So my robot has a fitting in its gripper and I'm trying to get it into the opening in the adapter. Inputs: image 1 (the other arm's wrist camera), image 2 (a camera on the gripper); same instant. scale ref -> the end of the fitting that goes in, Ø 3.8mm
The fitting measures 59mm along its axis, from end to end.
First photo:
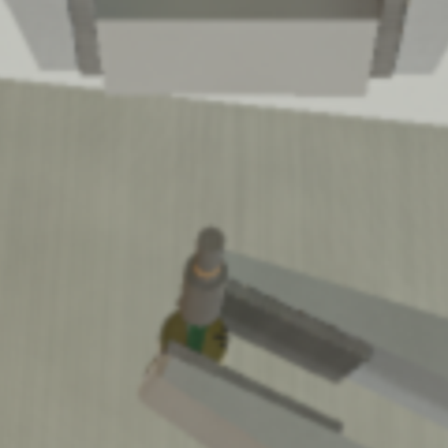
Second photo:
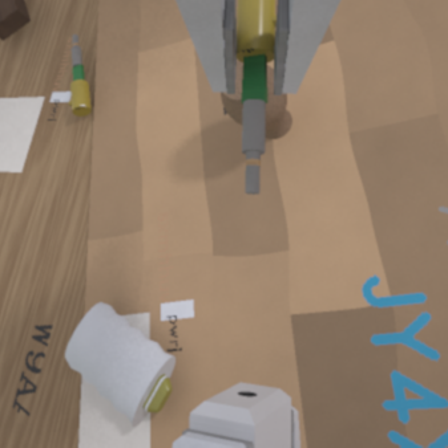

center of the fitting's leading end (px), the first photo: [211, 239]
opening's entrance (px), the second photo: [247, 394]
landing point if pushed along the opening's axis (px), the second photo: [247, 391]
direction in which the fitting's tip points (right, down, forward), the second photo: [-0.05, 0.95, -0.30]
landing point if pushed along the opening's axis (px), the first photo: [208, 42]
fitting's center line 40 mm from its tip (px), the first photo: [193, 340]
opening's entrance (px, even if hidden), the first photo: [228, 48]

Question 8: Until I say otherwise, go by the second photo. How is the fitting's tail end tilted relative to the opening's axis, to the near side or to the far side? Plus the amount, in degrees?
far side, 5 degrees
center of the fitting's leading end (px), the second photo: [252, 193]
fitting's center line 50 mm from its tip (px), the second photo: [256, 23]
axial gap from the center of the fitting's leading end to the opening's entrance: 48 mm

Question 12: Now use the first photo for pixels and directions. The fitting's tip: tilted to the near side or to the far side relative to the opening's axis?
near side

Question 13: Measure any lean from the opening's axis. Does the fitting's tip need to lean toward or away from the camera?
It needs to lean away from the camera.
